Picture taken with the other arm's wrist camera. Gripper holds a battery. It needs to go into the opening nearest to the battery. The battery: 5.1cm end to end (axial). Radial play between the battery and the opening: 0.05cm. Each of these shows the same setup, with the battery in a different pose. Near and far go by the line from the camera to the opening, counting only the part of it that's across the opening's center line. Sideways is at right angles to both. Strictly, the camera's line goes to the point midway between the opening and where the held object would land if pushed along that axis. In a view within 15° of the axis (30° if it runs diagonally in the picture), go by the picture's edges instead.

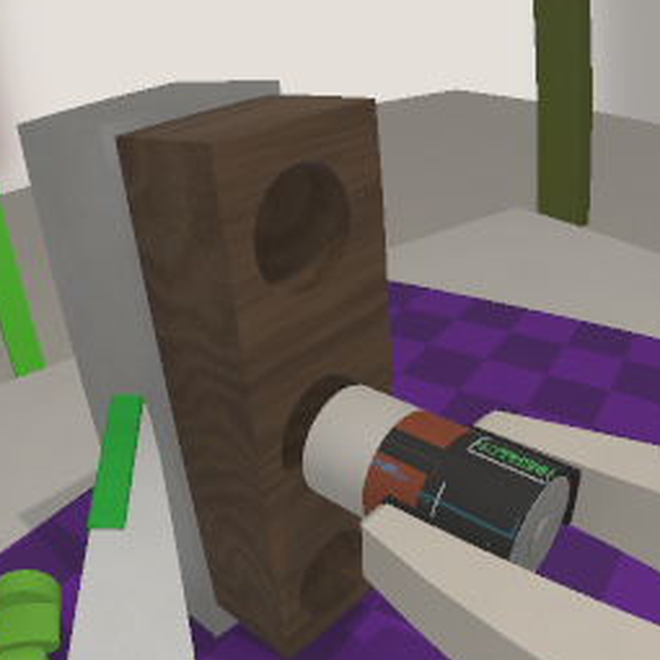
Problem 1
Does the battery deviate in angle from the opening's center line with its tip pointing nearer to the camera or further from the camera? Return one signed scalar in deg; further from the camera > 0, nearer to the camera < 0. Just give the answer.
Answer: 0
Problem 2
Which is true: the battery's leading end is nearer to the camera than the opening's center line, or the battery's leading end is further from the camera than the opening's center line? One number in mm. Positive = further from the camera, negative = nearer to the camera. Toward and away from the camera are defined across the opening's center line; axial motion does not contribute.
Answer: -0.1
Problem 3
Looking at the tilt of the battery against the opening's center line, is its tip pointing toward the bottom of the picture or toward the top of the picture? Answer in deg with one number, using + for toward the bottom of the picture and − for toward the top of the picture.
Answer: 0
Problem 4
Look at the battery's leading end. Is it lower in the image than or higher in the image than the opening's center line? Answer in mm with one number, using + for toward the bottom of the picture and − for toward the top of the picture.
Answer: 0.2
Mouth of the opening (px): (324, 430)

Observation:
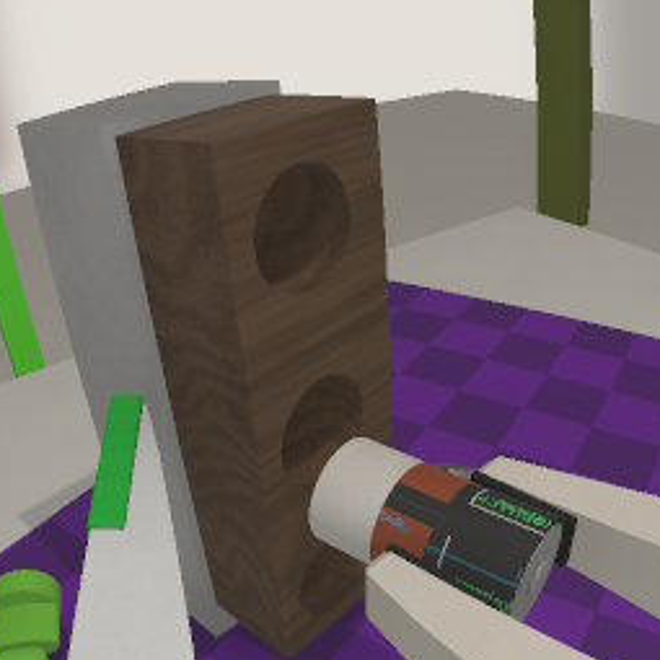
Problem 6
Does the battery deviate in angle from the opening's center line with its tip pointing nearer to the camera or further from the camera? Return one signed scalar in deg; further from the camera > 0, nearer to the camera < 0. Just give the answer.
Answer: -4
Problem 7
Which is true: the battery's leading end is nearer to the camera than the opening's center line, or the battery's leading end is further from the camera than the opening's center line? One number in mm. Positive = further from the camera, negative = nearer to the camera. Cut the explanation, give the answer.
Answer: 9.6
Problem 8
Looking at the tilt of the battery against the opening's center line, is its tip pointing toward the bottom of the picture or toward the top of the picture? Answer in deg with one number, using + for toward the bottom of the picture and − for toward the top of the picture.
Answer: 3
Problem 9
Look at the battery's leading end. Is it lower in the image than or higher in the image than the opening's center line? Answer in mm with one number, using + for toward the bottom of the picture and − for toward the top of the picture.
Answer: 10.0
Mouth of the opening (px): (324, 430)

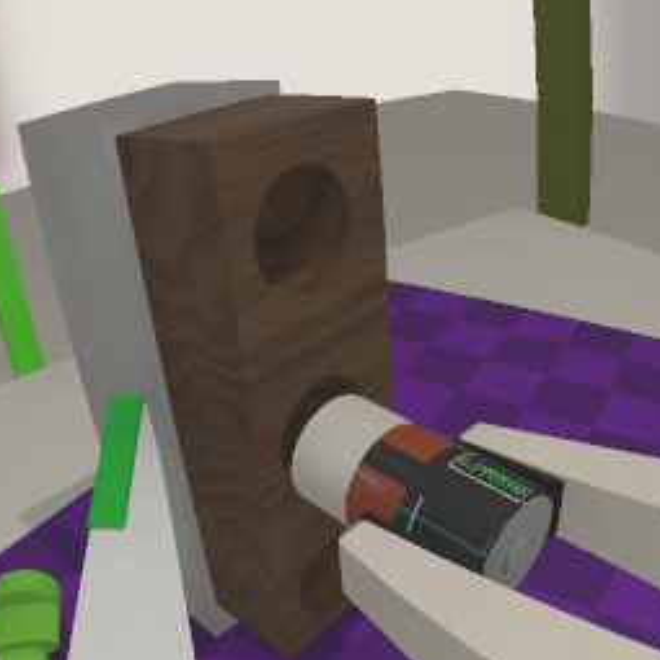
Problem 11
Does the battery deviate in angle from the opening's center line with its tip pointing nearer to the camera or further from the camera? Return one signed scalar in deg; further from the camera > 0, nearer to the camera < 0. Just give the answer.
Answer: 3
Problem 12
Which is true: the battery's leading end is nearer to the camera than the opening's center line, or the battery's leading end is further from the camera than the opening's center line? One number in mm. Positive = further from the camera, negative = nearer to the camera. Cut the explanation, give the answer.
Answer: 1.1
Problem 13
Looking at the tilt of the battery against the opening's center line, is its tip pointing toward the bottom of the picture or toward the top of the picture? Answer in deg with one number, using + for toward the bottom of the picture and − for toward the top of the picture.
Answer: -3
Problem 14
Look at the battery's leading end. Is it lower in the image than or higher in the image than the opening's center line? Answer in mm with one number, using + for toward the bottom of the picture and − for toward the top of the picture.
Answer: 2.7
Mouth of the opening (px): (324, 430)

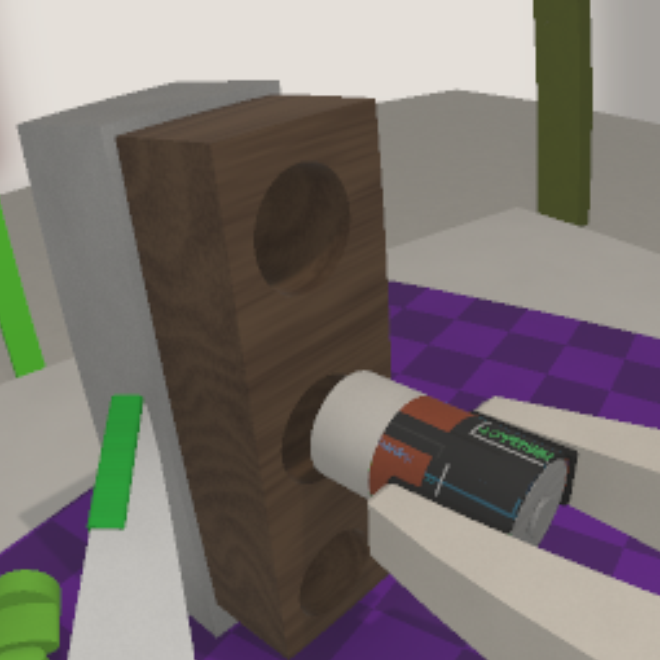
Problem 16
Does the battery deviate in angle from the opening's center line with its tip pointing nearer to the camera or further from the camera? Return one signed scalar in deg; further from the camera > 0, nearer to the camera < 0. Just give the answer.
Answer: -1
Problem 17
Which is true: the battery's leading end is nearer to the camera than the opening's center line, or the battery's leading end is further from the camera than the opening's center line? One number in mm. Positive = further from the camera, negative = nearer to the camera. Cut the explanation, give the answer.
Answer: 4.2
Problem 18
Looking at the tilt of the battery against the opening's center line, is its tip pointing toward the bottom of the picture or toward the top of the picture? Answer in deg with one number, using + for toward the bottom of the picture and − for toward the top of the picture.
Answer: -1
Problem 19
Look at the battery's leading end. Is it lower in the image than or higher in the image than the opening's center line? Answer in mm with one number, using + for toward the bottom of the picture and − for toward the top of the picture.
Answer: -3.7
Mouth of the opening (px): (324, 430)

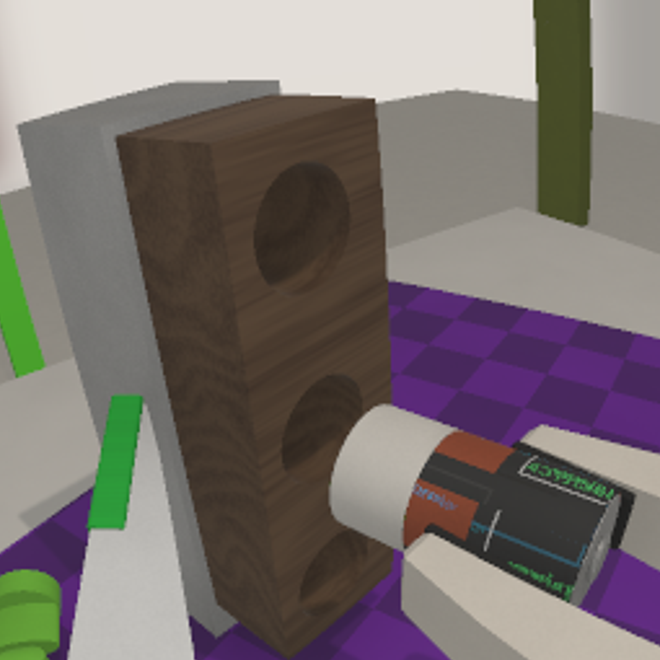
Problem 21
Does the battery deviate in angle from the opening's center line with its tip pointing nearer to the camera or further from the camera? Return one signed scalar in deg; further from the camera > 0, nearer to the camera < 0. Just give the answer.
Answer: -4
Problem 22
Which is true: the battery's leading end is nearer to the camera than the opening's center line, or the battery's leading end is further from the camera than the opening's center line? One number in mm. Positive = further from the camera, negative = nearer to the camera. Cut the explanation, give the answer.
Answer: -6.9
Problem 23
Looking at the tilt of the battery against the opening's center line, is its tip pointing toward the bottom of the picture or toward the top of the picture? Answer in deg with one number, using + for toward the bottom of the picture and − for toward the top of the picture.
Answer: 3
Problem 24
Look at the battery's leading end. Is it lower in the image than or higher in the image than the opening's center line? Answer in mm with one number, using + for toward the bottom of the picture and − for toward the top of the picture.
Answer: 2.6
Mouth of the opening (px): (324, 430)
